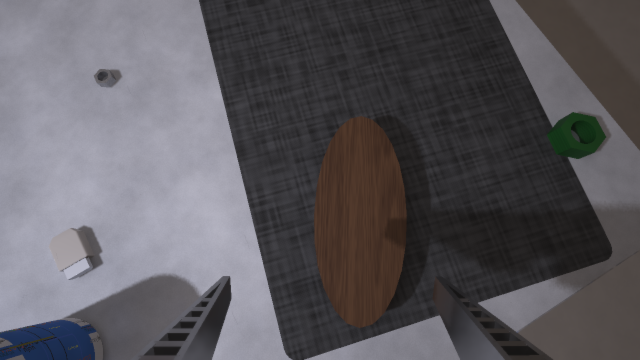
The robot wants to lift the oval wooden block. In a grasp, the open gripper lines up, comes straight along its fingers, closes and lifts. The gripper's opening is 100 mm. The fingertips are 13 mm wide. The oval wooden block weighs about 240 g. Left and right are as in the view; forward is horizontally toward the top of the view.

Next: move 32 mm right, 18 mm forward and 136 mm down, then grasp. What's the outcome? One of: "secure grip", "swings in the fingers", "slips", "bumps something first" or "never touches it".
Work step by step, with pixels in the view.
Open fingertips: [303, 256] and [414, 256]
Their height above the table: 9 mm
Way in: clear.
The fingers overlap it by 34 mm from their tips.
Width at the pads: 73 mm
Once gripped, the pads press on it about 10° from head-on.
Weight: about 240 g
Center of mass: [357, 216]
The pads can hold that.
Answer: secure grip

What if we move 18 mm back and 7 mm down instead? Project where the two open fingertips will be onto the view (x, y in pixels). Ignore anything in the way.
[232, 324] and [431, 324]

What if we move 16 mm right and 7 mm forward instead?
[263, 273] and [463, 273]
